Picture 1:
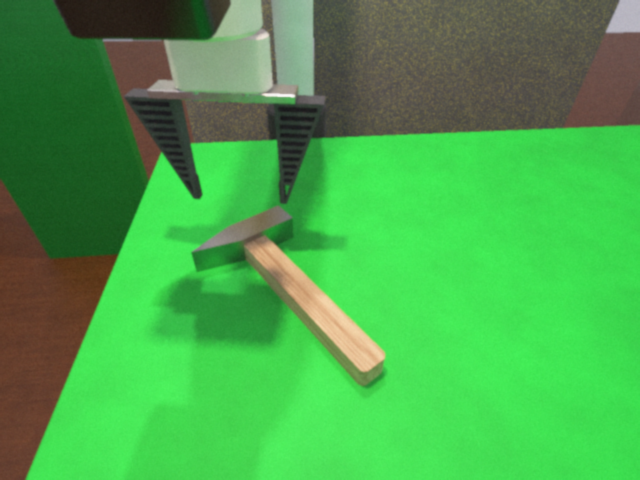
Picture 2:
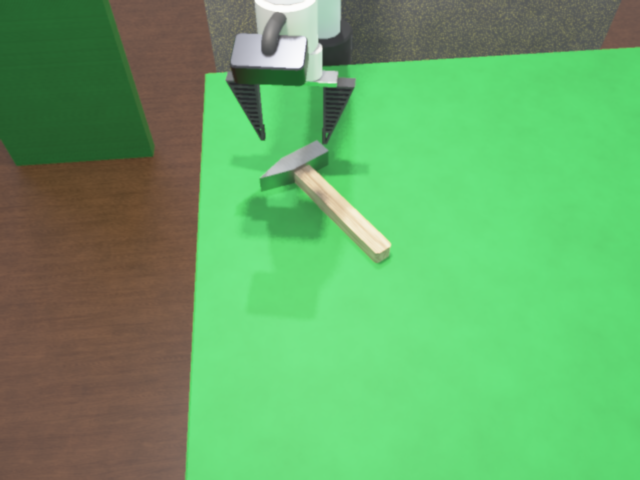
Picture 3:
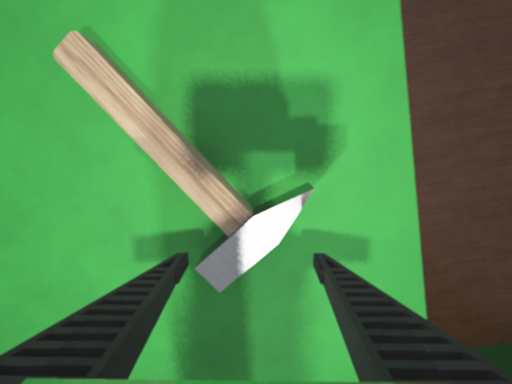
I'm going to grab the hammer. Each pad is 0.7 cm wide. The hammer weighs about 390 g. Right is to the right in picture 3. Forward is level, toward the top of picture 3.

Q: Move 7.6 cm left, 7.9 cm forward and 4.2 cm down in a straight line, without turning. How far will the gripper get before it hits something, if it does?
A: All the way
